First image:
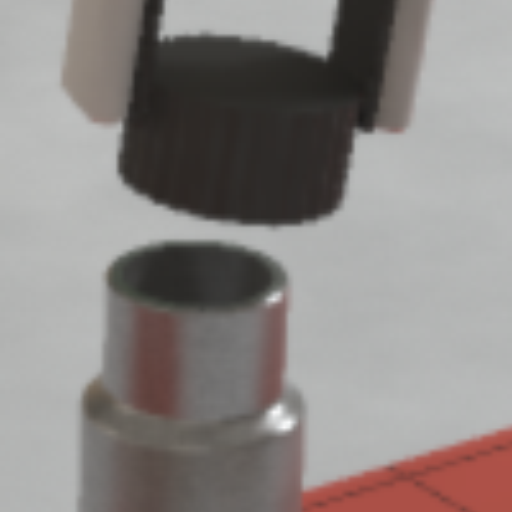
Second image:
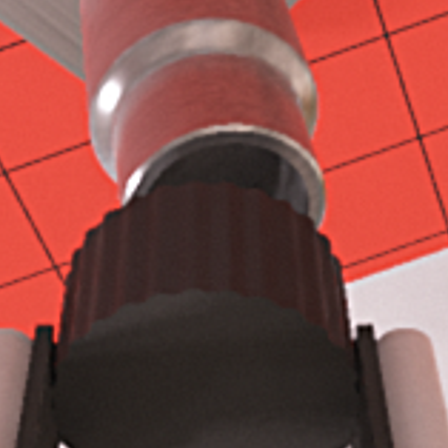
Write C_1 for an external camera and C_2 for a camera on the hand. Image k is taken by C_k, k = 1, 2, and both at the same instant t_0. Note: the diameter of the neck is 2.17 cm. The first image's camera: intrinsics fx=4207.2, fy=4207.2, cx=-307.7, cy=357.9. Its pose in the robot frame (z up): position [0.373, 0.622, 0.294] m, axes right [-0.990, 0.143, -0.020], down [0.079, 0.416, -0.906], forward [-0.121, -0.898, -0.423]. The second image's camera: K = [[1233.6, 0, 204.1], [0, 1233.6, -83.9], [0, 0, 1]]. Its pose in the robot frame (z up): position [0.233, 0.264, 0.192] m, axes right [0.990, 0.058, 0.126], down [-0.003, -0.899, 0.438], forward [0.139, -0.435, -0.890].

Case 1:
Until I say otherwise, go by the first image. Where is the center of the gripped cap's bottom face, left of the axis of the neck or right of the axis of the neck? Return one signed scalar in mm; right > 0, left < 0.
3.4

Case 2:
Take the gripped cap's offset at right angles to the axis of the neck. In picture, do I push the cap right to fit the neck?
No

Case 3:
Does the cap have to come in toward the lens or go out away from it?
in
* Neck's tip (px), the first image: (197, 274)
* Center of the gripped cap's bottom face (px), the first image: (229, 183)
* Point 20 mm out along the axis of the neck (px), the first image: (202, 117)
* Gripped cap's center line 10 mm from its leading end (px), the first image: (243, 103)
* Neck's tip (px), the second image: (225, 212)
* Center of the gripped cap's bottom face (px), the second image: (205, 293)
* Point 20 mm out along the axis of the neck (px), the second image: (257, 358)
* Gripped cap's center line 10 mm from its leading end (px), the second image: (205, 374)
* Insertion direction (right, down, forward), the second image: [-0.13, -0.44, 0.89]
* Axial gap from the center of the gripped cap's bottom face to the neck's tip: 11.3 mm
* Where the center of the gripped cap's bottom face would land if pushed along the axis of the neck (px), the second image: (191, 215)
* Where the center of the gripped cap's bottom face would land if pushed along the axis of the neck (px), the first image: (226, 271)

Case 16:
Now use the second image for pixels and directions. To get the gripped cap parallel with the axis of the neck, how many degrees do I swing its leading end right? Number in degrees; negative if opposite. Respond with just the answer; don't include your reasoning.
-7
